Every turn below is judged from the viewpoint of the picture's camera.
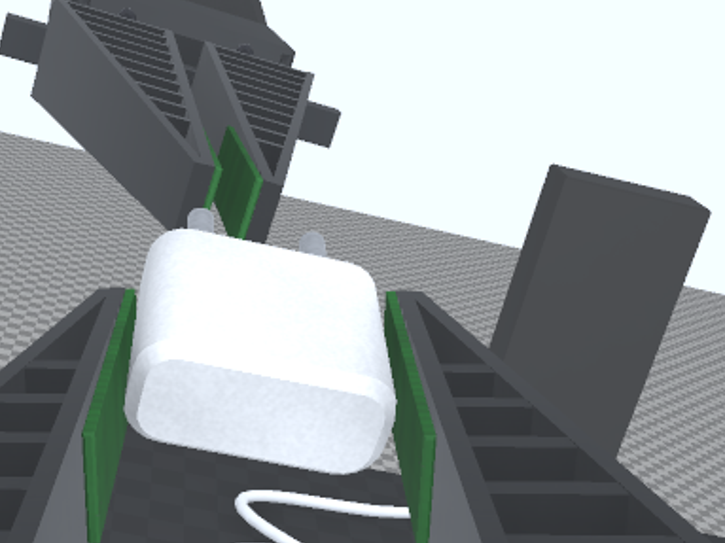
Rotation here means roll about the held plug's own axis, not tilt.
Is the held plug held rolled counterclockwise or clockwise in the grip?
Clockwise

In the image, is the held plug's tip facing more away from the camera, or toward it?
Away
